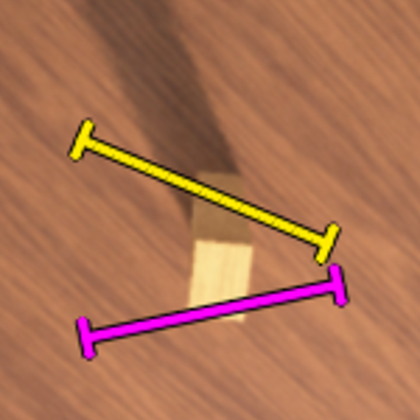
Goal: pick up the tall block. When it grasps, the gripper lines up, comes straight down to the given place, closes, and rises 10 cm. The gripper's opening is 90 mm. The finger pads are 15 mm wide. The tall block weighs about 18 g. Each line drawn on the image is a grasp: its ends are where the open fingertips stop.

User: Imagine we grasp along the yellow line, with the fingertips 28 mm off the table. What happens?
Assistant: It's held firmly, and lifts cleanly.
